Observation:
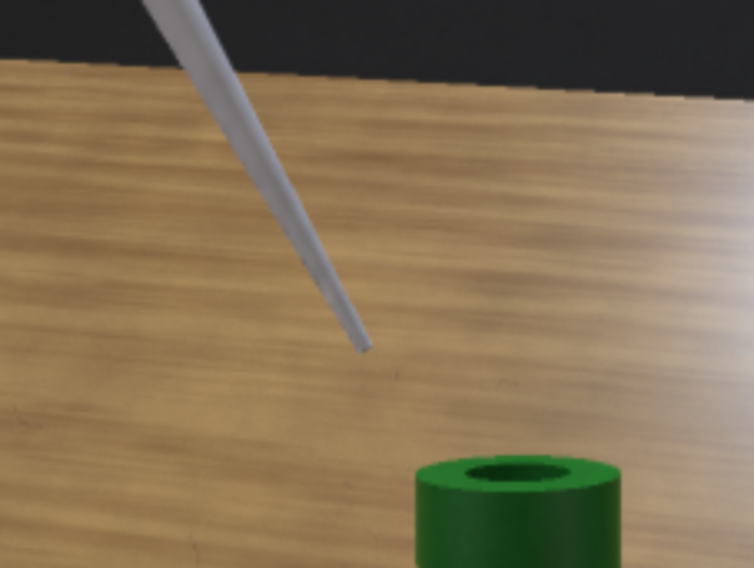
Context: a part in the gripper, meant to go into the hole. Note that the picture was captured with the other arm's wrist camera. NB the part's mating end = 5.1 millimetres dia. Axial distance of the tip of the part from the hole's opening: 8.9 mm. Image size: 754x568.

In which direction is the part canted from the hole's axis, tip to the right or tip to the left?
right
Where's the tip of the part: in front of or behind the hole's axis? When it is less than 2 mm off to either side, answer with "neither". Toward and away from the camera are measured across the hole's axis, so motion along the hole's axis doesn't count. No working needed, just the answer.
in front
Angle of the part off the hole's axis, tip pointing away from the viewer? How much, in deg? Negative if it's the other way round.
-11.6
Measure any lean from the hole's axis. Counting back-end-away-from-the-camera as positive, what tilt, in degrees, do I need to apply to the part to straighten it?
-11.6 degrees
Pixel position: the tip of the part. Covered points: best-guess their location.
(366, 350)
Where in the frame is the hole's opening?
(517, 472)
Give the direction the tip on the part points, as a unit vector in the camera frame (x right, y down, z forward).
[0.49, 0.86, -0.10]
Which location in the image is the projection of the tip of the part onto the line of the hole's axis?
(516, 338)
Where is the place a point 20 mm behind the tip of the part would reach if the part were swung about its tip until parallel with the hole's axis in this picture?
(360, 26)
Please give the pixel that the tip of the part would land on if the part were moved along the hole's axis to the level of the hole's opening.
(368, 491)
